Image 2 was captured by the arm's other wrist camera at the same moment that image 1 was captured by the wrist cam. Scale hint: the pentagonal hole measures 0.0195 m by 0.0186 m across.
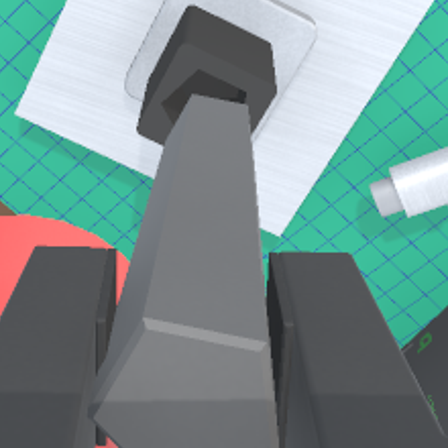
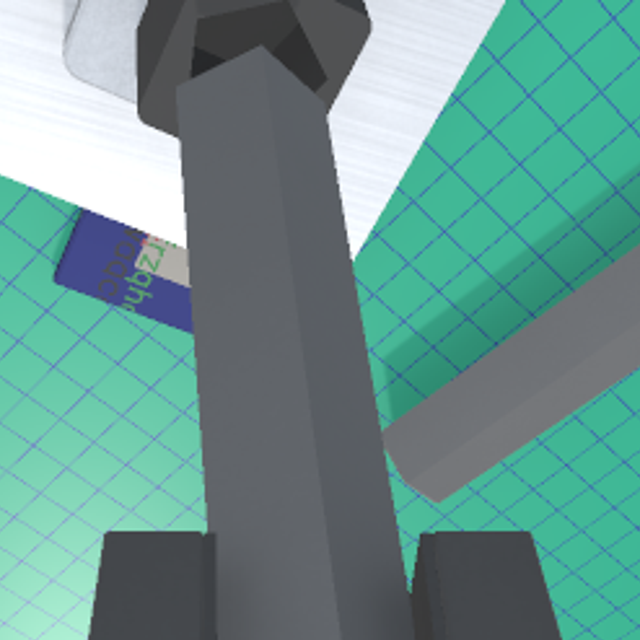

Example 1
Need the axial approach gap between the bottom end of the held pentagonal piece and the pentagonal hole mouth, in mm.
12.7 mm

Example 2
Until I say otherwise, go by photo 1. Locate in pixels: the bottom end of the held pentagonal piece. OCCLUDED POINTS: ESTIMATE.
(212, 135)

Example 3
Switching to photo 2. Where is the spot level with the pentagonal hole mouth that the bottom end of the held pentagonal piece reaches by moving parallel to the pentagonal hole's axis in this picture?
(239, 72)

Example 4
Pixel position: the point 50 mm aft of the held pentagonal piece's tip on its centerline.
(279, 398)

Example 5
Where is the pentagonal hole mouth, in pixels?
(252, 71)

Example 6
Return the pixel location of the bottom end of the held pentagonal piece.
(246, 112)

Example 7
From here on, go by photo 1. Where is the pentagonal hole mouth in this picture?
(205, 110)

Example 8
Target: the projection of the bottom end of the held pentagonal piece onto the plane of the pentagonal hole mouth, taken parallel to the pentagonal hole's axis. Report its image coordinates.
(213, 110)

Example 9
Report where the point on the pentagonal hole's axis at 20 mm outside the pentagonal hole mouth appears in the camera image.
(202, 151)

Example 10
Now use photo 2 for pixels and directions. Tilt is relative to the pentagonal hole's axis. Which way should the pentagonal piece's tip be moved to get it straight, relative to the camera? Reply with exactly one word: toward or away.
away

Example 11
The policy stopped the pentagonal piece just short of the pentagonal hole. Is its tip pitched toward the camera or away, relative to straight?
Its tip is pitched toward the camera.

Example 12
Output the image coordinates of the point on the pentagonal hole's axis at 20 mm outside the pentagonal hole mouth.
(264, 136)

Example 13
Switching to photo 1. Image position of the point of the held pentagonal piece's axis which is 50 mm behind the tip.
(205, 217)

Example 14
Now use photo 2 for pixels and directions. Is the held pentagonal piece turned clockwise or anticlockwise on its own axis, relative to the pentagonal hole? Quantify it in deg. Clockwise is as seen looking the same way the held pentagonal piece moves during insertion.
anticlockwise, 16 degrees

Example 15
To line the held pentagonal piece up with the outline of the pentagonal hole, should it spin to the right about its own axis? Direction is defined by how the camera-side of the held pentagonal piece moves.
yes

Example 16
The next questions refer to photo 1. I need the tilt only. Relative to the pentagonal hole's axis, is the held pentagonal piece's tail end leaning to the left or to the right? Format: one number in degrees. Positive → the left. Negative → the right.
+1
